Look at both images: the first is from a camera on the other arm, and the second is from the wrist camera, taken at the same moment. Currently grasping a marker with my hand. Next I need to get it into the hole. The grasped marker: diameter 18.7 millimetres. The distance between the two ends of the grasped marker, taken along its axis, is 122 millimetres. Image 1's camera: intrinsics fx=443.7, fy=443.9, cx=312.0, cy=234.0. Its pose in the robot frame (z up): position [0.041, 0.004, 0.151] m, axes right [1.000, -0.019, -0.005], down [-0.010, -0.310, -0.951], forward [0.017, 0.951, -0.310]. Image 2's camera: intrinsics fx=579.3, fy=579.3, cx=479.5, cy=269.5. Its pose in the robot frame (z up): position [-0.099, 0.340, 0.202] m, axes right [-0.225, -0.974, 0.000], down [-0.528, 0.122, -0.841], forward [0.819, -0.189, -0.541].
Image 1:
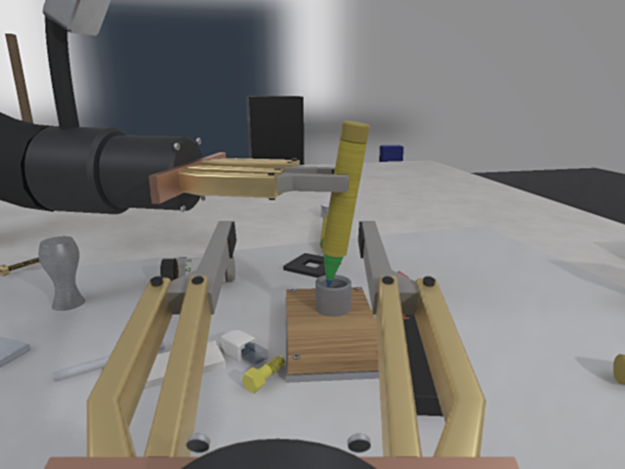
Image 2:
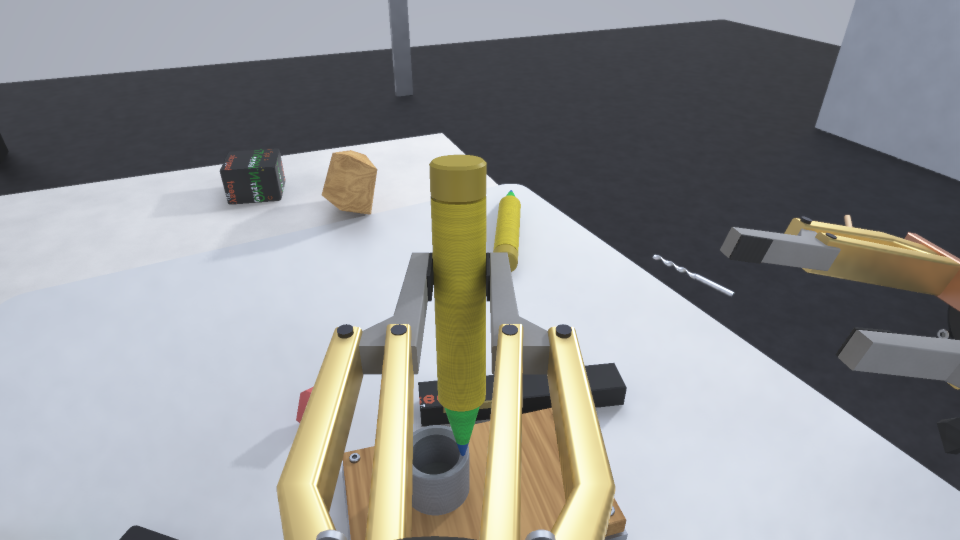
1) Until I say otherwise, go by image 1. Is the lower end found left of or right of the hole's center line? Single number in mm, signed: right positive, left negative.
-4.0
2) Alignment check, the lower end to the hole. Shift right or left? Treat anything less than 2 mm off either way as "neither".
right
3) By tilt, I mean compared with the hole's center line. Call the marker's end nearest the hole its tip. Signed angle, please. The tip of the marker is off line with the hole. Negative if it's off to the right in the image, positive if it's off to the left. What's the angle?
9°
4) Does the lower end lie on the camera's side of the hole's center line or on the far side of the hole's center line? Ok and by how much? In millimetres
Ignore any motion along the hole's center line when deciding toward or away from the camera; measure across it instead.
camera's side, 11.1 mm
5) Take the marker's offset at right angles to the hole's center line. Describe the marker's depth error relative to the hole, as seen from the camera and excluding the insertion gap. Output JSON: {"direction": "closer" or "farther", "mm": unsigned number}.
{"direction": "closer", "mm": 11.1}
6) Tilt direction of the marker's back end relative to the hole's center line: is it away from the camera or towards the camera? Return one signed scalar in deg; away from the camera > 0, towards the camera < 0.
-1
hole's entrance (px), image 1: (333, 281)
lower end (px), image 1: (328, 287)
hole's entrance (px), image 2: (434, 450)
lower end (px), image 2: (462, 454)
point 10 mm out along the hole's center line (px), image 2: (433, 434)
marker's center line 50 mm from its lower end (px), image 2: (461, 350)
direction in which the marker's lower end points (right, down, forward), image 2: [0.00, 0.91, 0.41]
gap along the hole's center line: 0.3 mm
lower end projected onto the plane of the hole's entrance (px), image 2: (462, 454)
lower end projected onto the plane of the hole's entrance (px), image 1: (328, 287)
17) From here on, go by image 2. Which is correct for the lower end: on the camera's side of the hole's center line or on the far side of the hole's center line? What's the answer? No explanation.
camera's side
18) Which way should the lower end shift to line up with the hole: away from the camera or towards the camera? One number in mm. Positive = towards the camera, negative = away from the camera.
-3.1
